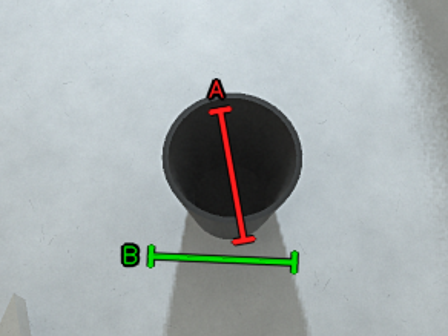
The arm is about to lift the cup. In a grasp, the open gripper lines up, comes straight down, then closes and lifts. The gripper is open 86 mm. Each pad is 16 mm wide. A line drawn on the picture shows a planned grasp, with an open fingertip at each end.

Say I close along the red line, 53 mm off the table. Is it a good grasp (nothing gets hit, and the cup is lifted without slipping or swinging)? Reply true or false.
true
